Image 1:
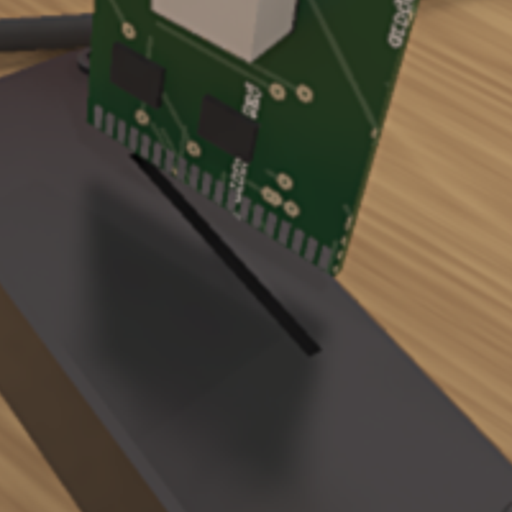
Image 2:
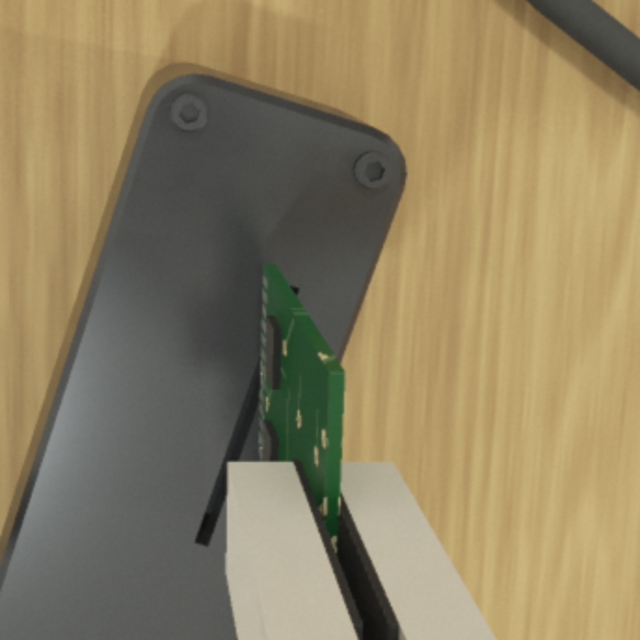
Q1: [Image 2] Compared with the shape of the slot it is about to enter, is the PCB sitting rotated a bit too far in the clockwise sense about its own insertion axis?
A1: No

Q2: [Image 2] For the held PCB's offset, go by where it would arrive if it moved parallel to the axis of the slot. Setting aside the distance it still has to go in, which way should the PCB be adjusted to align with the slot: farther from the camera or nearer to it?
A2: Farther

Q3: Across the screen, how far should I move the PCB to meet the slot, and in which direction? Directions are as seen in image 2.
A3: 3.2 mm to the left
